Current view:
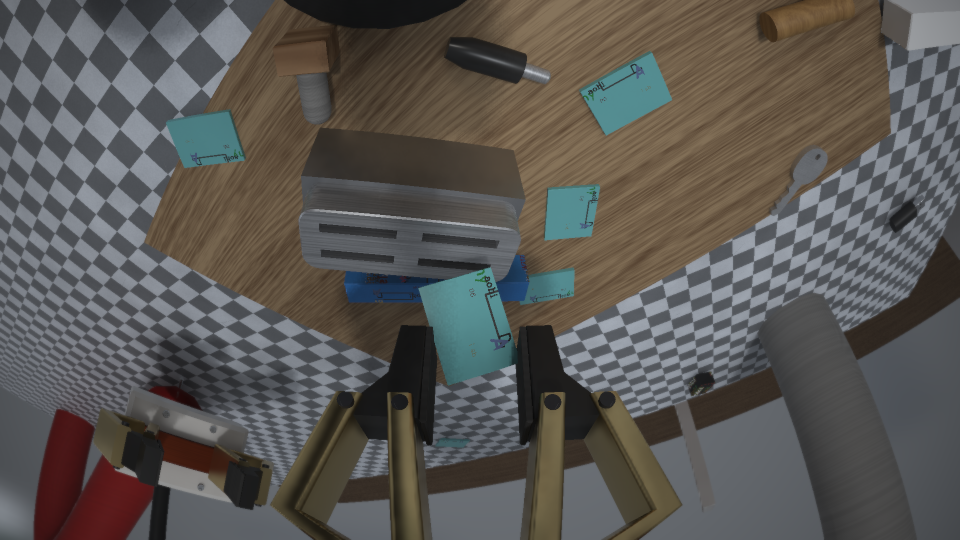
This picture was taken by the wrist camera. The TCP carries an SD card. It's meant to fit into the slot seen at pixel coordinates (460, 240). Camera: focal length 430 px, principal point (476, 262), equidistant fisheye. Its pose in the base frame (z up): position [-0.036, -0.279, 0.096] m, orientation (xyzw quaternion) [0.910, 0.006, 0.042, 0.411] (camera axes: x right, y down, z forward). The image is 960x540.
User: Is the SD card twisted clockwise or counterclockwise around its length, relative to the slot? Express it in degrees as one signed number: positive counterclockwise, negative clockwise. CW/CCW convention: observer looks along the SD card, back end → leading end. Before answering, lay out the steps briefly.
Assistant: Across its leading end, its midline runs from (418, 288) to (490, 267)
Matched to the slot, that would run from (419, 286) to (488, 269)
So it's rolled about 12° counterclockwise
=> 12

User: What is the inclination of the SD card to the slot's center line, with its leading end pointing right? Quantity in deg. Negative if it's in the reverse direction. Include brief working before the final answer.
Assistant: Leading end at (454, 277)
30 mm back along its center line: (482, 368)
If it were straight, that would be at (459, 360)
The difference has a component of 23.5 px right
At about 3.38 px/mm, that's 23.5 / 3.38 = 7.0 mm
Its back end leans asin(7.0 / 30) = 13° that way, so its leading end points left
=> -13

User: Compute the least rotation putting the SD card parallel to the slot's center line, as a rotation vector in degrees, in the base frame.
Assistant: [-29, -16, 0]

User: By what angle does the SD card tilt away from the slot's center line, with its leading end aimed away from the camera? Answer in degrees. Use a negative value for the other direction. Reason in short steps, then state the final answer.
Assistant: If it were straight, the SD card would be seen about 51° from end-on
It's seen about 82° from end-on
Its back end leans 82 - 51 = 31° farther from the camera, so its leading end points closer to the camera
=> -31

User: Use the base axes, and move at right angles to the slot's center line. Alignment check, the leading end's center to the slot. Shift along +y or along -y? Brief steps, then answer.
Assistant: Move right ≈ 2.7 mm, along [1.00, 0.05, 0.00]
Move farther from the camera ≈ -3.8 mm, along [0.05, -1.00, 0.00]
y: 2.7 × 0.05 + -3.8 × -1.0 = 3.9 mm
=> +y

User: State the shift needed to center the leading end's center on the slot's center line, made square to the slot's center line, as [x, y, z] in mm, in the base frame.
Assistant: [2.5, 4.0, 0.0]

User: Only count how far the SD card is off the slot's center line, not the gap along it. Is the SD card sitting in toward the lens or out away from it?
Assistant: out

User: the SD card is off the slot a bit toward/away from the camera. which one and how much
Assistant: away, 3.8 mm

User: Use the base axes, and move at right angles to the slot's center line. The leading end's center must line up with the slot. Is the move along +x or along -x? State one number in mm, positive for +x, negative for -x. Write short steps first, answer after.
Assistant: Move right ≈ 2.7 mm, along [1.00, 0.05, 0.00]
Move farther from the camera ≈ -3.8 mm, along [0.05, -1.00, 0.00]
x: 2.7 × 1.0 + -3.8 × 0.05 = 2.5 mm
=> 2.5

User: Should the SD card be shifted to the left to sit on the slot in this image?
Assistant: No

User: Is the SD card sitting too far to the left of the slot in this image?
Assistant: Yes
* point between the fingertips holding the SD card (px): (476, 343)
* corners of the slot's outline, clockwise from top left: (423, 233), (499, 240), (496, 248), (421, 241)
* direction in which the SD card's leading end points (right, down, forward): [-0.29, -0.94, 0.16]
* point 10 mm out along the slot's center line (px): (462, 263)
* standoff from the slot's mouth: 12.5 mm
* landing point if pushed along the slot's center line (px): (453, 249)
